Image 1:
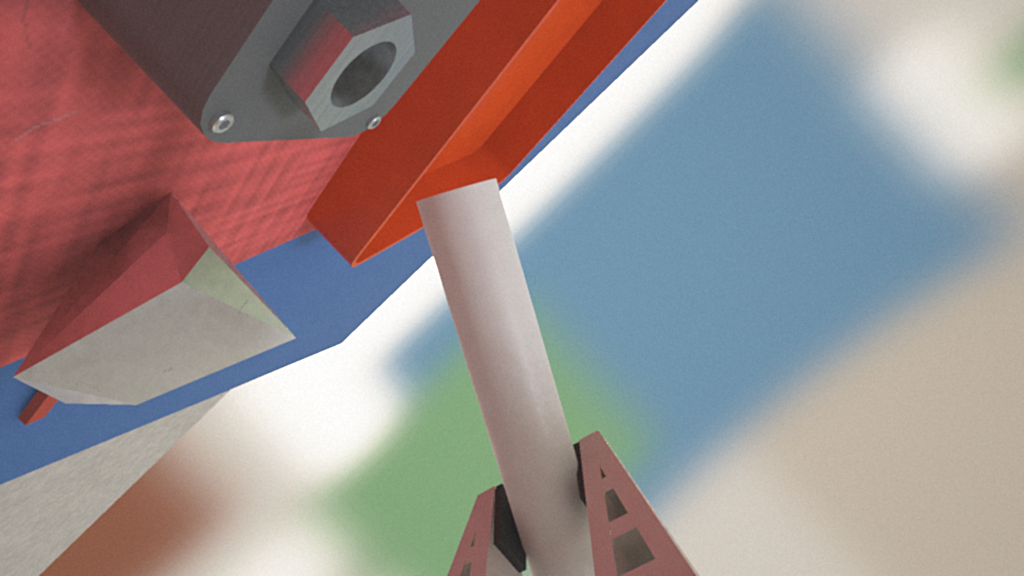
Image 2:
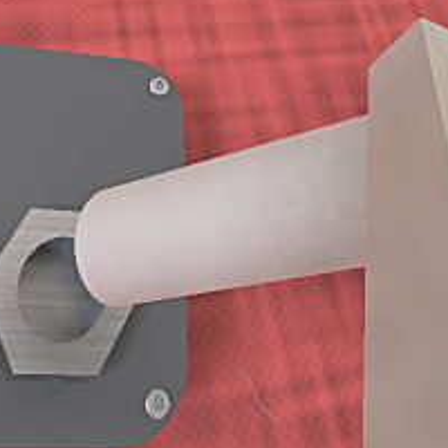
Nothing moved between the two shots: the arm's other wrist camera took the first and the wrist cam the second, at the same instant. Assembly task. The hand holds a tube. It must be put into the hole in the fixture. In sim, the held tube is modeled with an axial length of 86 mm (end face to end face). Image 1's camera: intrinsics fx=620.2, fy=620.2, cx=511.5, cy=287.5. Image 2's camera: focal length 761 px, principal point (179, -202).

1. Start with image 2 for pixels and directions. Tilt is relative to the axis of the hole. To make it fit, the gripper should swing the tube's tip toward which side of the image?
Right
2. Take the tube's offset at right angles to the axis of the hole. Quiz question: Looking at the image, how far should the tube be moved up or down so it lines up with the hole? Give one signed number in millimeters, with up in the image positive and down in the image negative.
-1.0 mm
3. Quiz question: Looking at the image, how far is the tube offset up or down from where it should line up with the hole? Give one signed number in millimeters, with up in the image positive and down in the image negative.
+1.0 mm
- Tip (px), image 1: (456, 190)
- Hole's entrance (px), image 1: (364, 75)
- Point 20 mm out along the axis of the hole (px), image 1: (444, 160)
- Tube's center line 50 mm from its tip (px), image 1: (534, 451)
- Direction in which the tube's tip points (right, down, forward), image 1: [-0.28, -0.95, -0.15]
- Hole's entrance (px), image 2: (62, 287)
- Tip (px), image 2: (114, 245)
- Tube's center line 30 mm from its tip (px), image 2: (281, 207)
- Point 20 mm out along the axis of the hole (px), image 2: (89, 259)
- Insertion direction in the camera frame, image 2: [-0.30, 0.65, 0.70]
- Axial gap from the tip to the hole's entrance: 24.8 mm
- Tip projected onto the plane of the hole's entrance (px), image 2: (78, 281)
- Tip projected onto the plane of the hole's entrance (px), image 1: (358, 86)
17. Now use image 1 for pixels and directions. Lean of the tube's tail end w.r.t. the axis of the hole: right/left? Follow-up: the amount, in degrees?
Left, 27°
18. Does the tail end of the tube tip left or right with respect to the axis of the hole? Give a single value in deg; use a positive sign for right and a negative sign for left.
-27
